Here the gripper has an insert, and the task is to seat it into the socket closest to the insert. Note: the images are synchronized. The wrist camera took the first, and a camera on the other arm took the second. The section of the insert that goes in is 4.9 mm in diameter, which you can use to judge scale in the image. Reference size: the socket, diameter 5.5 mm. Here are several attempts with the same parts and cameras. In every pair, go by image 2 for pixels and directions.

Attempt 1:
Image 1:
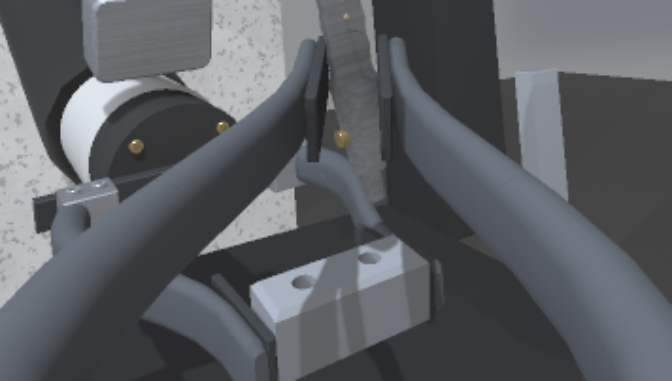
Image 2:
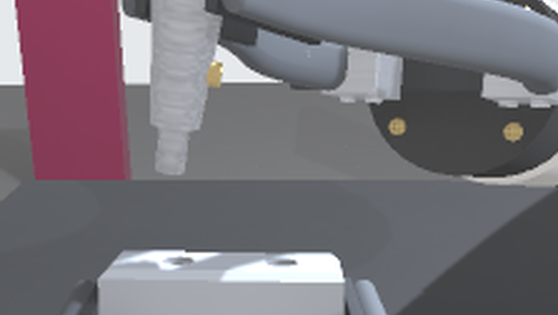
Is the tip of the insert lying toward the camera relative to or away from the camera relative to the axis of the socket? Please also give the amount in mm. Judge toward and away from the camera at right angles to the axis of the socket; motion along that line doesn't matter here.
away, 1 mm
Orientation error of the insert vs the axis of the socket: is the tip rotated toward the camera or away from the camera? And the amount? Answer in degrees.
away, 6°
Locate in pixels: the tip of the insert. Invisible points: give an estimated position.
[169, 171]
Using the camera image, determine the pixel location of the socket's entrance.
[178, 260]
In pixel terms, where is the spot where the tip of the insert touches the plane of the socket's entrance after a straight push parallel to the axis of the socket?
[170, 259]
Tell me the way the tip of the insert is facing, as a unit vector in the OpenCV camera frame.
[-0.13, 0.96, 0.26]

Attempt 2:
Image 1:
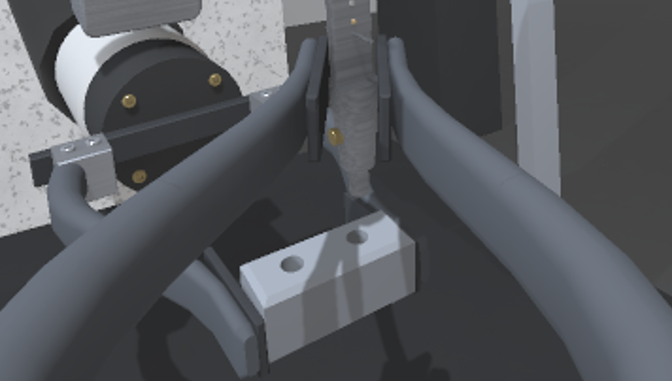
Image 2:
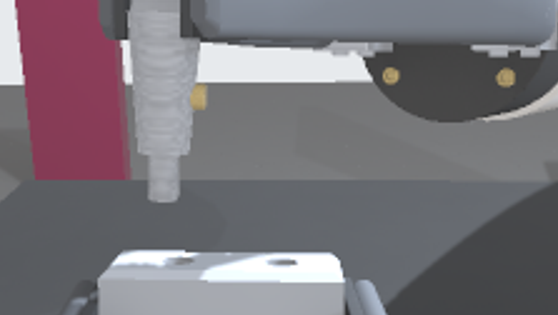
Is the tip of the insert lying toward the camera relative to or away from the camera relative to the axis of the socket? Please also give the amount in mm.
toward, 2 mm
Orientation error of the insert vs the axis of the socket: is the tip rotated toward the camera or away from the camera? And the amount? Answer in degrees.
away, 2°
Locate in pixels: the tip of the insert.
[163, 199]
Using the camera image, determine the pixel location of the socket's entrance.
[178, 260]
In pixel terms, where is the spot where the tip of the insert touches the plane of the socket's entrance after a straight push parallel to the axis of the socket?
[164, 263]
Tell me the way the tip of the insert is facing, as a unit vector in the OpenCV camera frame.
[-0.03, 0.98, 0.20]
